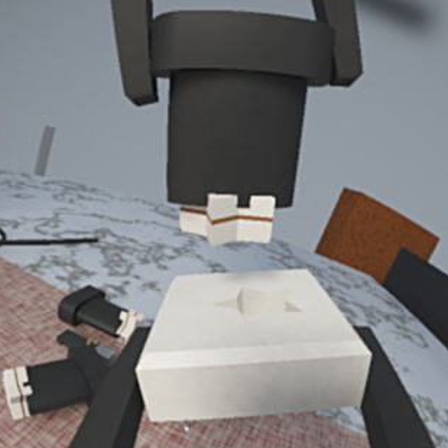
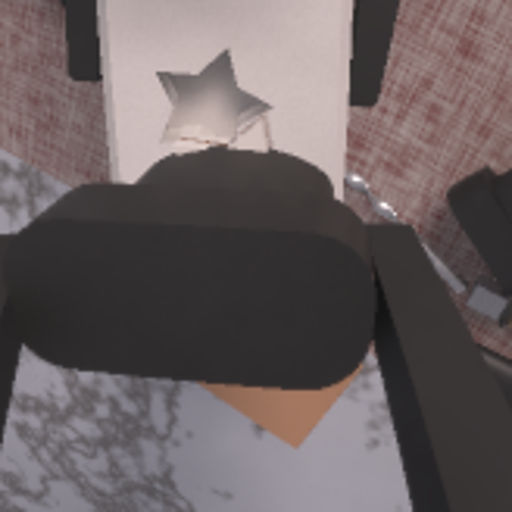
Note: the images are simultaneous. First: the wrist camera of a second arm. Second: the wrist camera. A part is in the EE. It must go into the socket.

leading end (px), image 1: (228, 231)
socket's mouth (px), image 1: (259, 301)
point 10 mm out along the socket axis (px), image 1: (258, 264)
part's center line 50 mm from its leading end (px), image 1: (243, 34)
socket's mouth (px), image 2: (209, 107)
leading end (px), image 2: (243, 174)
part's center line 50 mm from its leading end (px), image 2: (186, 294)
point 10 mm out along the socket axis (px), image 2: (204, 124)
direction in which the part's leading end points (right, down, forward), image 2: [0.14, -0.39, 0.91]
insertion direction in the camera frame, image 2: [0.05, -0.53, 0.85]
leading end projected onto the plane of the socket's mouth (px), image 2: (246, 139)
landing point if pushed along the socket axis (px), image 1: (231, 294)
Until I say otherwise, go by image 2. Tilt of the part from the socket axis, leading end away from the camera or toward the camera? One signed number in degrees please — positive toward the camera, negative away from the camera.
-8
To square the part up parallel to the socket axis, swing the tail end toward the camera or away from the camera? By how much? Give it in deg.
away, 8 degrees
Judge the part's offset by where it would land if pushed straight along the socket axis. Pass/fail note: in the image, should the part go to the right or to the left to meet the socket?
To the left
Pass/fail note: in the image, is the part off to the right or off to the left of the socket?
Off to the right
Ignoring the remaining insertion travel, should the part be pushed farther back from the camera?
No.
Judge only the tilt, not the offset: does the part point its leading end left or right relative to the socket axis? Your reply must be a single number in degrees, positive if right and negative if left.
6
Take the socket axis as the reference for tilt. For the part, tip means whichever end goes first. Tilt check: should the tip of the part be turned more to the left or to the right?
left
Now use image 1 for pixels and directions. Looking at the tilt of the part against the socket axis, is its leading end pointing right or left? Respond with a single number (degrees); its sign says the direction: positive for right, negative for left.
-6
